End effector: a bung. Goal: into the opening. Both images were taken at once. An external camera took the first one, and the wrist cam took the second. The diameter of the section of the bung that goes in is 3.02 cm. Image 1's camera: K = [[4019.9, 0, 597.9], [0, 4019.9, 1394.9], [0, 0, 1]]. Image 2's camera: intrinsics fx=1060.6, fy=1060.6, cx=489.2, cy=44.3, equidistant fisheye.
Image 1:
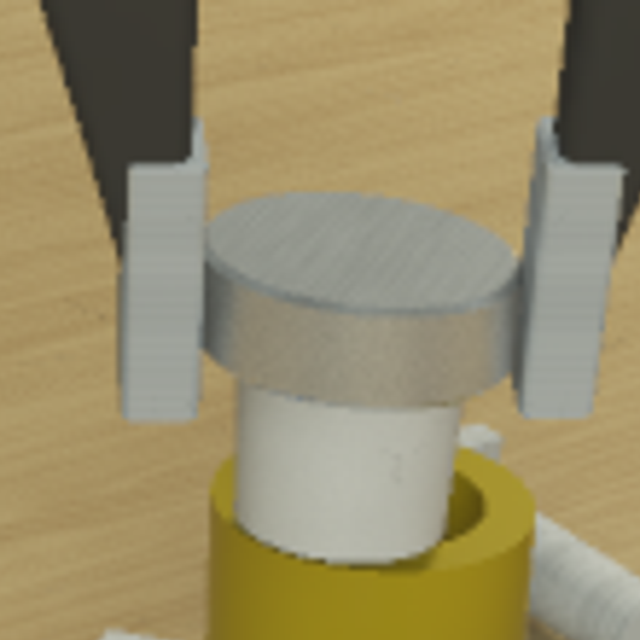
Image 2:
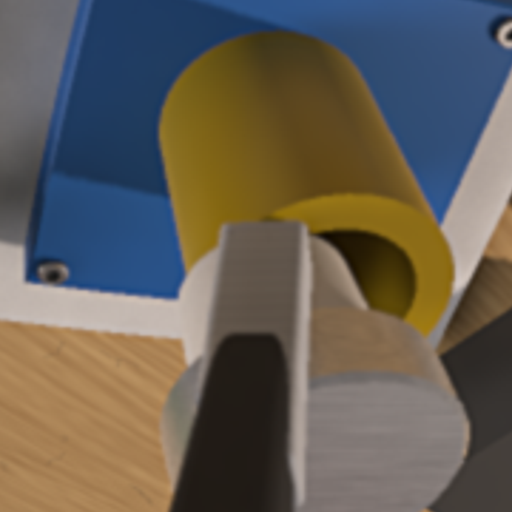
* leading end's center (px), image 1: (339, 516)
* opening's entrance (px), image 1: (374, 498)
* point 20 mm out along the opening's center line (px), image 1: (382, 360)
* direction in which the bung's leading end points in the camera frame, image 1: [-0.12, 0.80, 0.58]
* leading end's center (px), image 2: (264, 297)
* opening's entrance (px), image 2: (328, 301)
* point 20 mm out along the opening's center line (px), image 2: (361, 386)
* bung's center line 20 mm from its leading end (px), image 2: (295, 388)
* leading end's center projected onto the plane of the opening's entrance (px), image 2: (261, 287)
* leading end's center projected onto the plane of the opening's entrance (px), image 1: (338, 533)
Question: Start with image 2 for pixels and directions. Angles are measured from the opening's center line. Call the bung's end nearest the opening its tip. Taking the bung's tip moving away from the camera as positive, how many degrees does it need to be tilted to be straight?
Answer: 2°
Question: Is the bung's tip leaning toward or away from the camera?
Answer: It's leaning toward the camera.
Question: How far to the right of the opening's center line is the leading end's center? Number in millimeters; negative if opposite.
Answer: -10.0
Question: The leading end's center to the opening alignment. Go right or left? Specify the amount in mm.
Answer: 10.0 mm right
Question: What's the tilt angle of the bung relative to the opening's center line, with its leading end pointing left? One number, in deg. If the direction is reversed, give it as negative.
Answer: 1
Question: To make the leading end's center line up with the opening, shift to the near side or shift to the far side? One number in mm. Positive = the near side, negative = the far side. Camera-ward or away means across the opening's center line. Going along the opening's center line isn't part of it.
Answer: -7.7
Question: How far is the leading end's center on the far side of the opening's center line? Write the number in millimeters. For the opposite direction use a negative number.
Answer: -7.7
